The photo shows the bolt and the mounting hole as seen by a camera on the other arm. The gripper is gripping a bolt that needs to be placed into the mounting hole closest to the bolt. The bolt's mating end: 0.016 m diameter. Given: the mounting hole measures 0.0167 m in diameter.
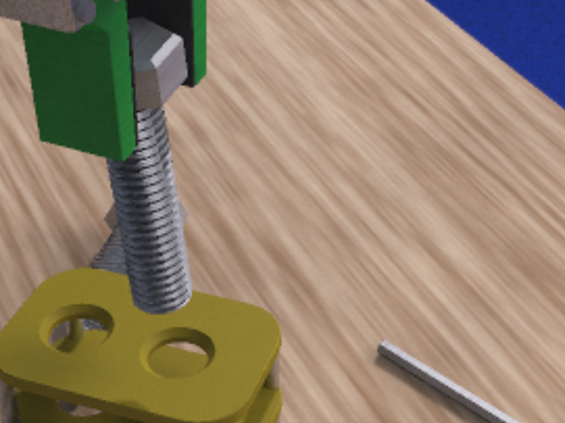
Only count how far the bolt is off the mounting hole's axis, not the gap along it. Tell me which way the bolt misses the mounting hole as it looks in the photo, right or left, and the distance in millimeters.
Left, 3 millimeters

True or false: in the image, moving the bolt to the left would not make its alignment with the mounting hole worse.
False

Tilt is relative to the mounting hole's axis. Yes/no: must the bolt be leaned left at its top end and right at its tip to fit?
no

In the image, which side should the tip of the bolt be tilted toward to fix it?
Left
